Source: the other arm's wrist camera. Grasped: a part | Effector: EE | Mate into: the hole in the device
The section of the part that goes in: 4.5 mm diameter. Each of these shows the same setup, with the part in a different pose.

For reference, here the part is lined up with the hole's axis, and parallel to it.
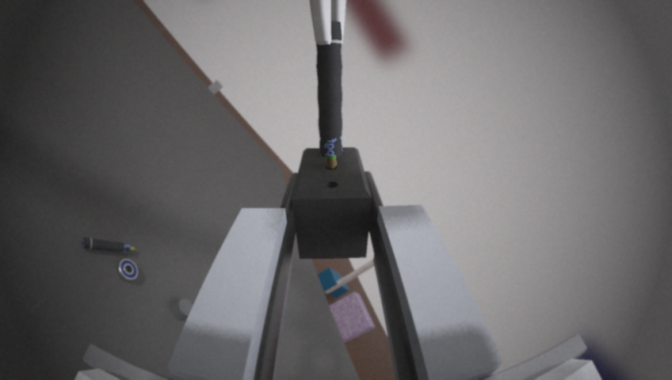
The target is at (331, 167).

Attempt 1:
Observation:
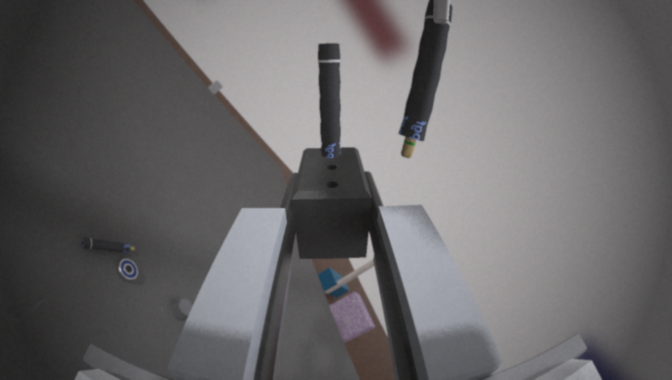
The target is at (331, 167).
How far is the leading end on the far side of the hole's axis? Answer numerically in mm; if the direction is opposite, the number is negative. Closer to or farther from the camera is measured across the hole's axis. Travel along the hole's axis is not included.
-12.1

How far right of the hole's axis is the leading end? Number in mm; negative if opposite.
30.3

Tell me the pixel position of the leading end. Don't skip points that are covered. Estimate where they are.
(405, 156)

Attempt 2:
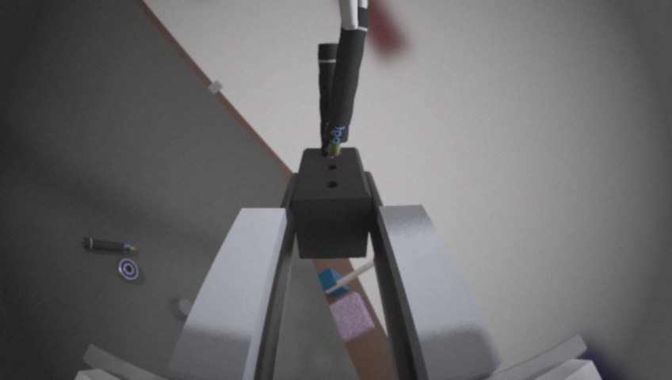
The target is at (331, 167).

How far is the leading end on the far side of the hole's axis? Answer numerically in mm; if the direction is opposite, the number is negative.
-0.2

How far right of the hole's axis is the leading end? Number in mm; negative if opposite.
1.1

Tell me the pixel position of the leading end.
(333, 154)

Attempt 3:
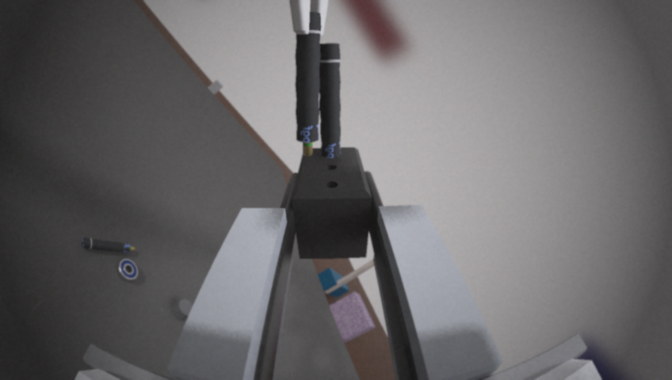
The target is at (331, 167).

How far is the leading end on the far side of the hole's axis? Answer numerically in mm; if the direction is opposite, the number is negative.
4.4

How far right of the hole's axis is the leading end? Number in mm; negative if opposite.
-10.3

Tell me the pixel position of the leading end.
(307, 154)

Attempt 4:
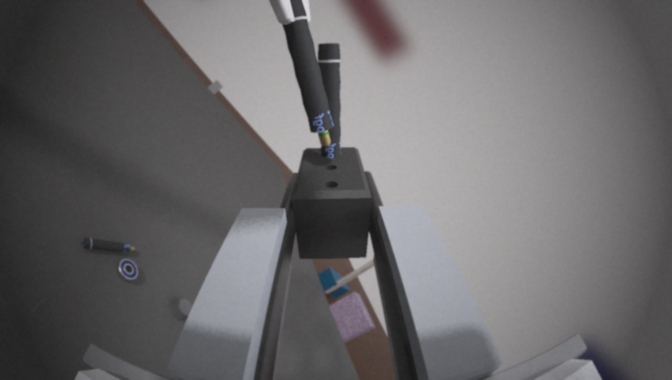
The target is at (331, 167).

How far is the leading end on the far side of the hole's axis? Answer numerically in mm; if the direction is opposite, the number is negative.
0.7

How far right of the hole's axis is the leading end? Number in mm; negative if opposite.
-2.0

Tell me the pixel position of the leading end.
(326, 144)

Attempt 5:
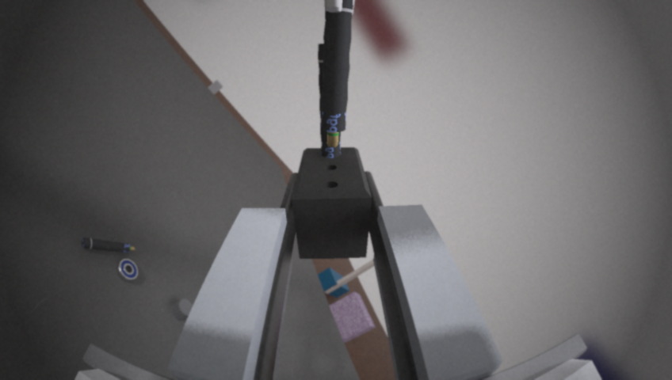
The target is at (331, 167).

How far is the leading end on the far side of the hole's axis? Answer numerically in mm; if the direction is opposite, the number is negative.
-4.0

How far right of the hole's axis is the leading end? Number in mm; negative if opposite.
0.7

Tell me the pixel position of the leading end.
(332, 145)

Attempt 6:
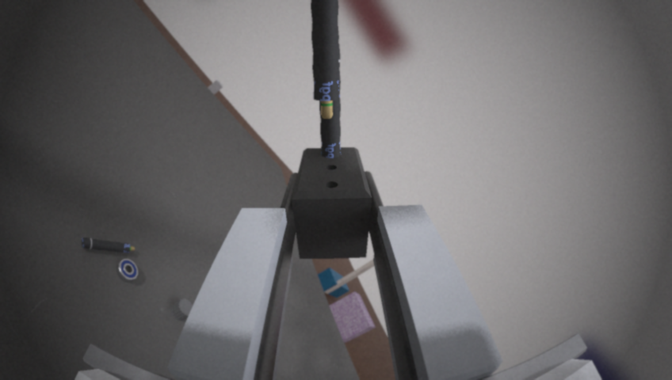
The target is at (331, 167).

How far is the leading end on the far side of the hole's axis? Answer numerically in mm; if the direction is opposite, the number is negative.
-4.0

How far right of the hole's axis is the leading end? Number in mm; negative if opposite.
-1.3

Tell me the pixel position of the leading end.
(326, 117)

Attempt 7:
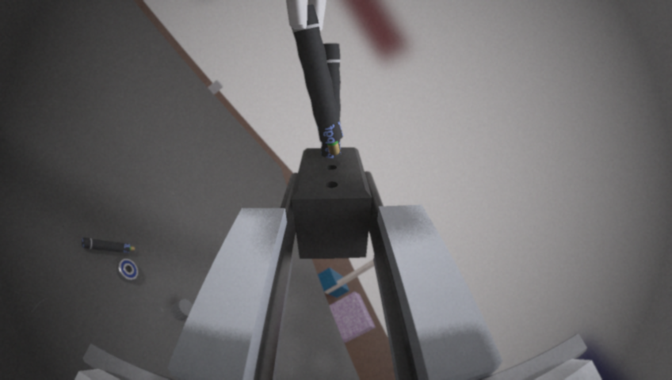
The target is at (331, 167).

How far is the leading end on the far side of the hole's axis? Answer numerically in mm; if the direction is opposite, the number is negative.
-0.3

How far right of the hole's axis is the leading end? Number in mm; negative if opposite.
1.7

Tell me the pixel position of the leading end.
(334, 153)
